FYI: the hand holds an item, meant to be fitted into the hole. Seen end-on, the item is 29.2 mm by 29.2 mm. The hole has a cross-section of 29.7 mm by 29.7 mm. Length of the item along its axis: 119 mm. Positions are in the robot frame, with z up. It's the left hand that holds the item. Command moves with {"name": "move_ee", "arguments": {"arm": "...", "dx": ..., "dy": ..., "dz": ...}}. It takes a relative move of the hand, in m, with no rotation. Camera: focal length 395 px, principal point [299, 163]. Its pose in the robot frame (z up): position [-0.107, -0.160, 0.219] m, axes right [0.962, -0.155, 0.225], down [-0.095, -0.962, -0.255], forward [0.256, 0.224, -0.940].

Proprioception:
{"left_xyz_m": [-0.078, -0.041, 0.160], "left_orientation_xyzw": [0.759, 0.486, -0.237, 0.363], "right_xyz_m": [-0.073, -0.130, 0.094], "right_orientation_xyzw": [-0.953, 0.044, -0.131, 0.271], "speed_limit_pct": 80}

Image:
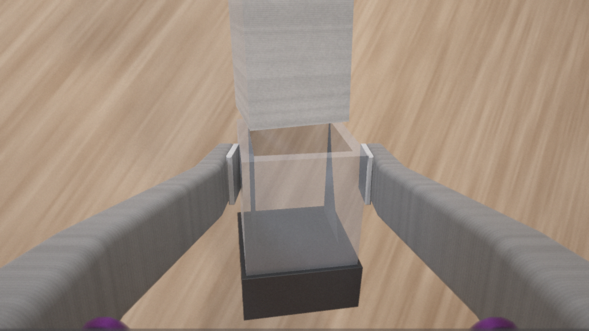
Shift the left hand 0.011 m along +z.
{"name": "move_ee", "arguments": {"arm": "left", "dx": 0.000, "dy": 0.000, "dz": 0.011}}

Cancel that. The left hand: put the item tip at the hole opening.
{"name": "move_ee", "arguments": {"arm": "left", "dx": 0.003, "dy": -0.006, "dz": -0.005}}
